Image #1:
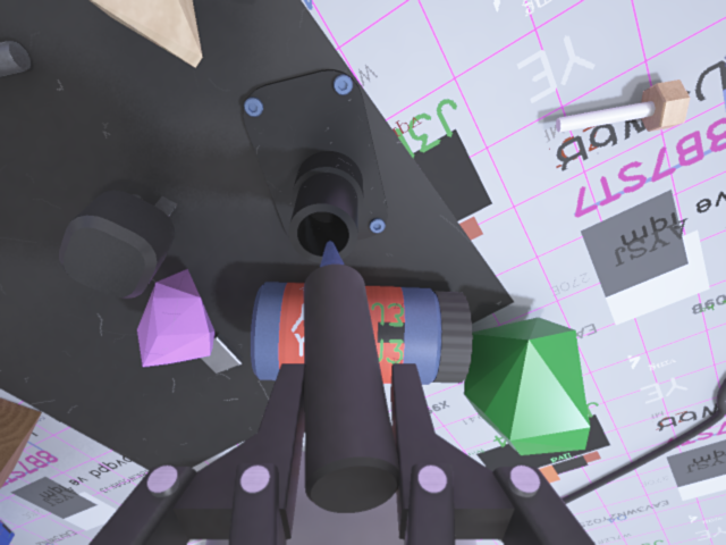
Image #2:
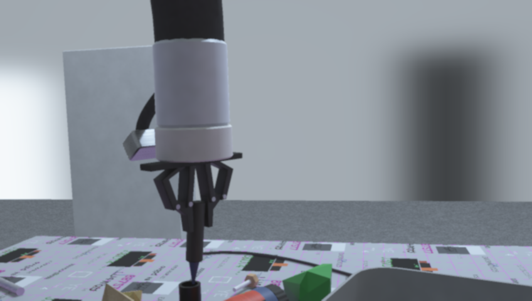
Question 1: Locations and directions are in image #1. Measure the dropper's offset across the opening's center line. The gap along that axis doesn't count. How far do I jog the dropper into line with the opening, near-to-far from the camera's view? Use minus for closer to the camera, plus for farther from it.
-3.0 mm
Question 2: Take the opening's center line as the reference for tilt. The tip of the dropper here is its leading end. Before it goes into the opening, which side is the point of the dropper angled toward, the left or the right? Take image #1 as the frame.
It's angled toward the left.
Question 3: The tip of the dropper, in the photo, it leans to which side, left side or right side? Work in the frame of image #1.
left
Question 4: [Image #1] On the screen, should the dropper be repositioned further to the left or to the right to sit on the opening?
It should be repositioned further to the left.
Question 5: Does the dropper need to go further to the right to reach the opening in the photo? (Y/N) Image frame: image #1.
N
